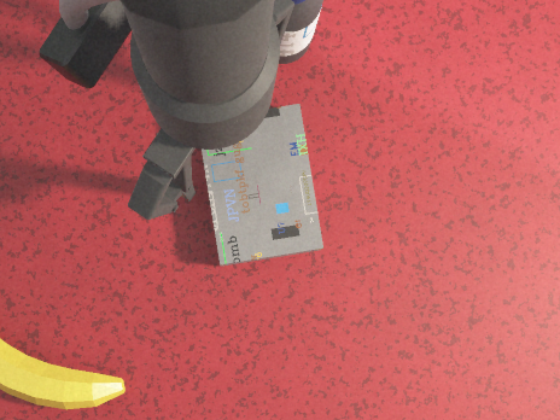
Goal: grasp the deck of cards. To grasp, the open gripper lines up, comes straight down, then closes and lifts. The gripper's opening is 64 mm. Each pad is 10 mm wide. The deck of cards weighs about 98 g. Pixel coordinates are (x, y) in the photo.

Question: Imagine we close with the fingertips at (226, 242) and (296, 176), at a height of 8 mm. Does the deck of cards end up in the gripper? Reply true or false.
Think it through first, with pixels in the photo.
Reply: Way in: a finger hits the deck of cards at (292, 166).
Answer: false
